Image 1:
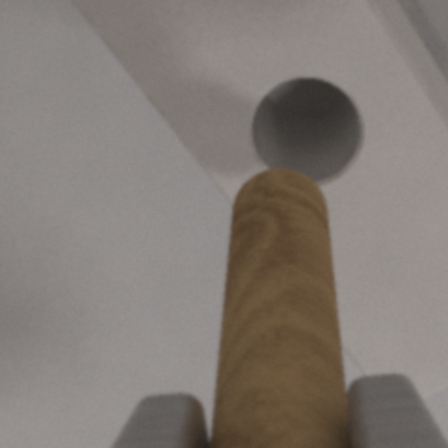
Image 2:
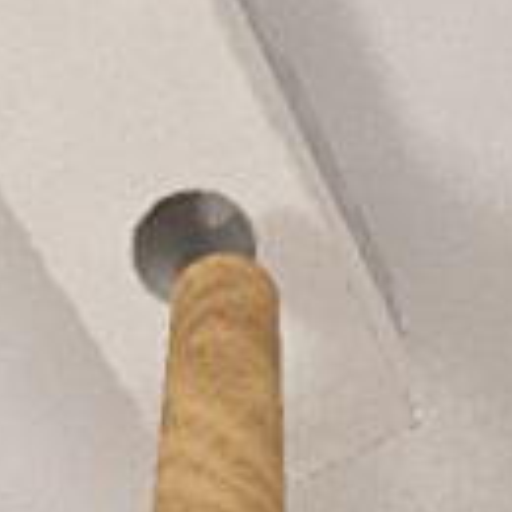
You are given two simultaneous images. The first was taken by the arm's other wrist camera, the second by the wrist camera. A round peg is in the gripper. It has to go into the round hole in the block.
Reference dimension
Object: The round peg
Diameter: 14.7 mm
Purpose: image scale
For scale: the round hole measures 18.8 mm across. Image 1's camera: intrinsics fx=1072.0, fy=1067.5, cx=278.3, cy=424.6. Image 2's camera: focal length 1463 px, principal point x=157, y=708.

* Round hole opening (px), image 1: x=306, y=132
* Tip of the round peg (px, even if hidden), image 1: x=279, y=209
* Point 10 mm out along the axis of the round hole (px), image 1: x=305, y=154
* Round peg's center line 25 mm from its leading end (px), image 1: x=280, y=279
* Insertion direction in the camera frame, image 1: [0.03, -0.58, 0.81]
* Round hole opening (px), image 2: x=194, y=253
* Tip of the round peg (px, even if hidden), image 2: x=225, y=299
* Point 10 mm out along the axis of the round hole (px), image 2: x=195, y=279
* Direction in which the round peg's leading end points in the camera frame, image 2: [0.05, -0.66, 0.75]
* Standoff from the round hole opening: 24.0 mm
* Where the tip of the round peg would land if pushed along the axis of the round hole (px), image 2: x=221, y=233
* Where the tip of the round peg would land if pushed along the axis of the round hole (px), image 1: x=284, y=152
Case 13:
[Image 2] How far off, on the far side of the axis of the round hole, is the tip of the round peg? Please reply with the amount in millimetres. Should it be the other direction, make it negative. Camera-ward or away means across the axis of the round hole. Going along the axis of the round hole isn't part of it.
-2.8
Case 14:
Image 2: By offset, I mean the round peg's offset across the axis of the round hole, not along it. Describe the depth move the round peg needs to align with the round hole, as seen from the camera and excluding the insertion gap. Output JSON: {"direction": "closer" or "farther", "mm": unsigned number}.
{"direction": "farther", "mm": 2.8}
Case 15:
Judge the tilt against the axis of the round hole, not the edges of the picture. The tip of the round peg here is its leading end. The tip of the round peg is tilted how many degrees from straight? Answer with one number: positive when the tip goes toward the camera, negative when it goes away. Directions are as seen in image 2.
+2°
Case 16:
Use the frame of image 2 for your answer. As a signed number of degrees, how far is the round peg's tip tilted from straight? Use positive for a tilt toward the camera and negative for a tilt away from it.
+2°
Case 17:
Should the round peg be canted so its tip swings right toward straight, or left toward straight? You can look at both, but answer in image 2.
Left
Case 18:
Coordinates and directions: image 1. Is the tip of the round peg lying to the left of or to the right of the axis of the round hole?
Left
